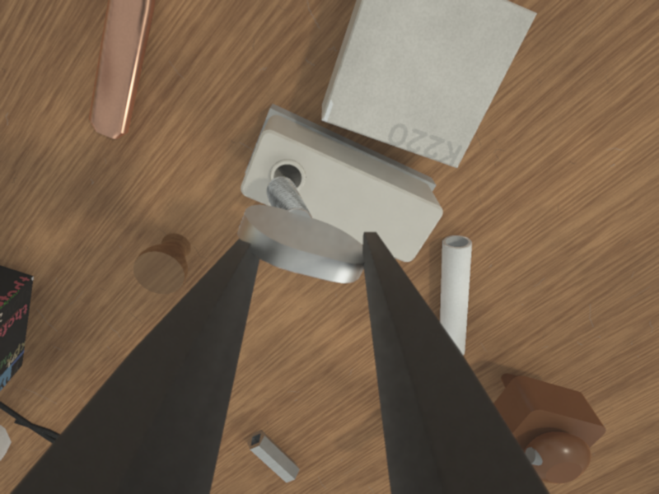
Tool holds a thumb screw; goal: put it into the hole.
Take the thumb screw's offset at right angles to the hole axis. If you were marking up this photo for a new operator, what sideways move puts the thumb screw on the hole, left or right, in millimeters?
Right, 1 mm
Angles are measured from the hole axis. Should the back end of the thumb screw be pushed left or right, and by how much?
Left, 14°
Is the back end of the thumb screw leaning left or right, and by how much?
Right, 14°
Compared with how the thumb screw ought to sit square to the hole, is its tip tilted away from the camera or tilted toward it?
Away from the camera
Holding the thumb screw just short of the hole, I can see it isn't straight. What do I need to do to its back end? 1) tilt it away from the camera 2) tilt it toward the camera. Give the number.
1
